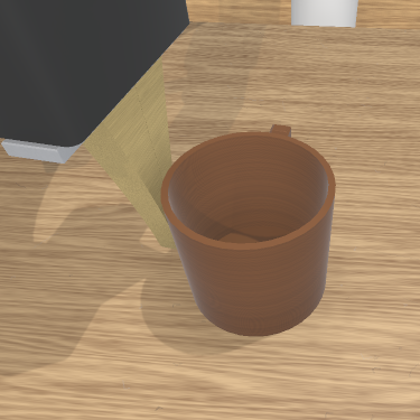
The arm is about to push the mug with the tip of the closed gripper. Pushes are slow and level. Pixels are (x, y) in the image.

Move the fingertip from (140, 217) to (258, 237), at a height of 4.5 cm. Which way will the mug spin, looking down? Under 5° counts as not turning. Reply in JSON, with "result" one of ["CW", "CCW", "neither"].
{"result": "CCW"}
